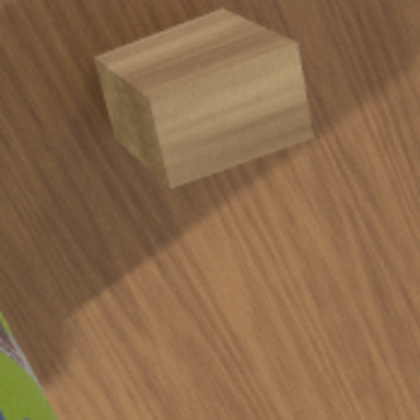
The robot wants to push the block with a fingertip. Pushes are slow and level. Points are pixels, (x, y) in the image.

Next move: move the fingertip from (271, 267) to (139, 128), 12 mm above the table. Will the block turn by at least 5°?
Yes.
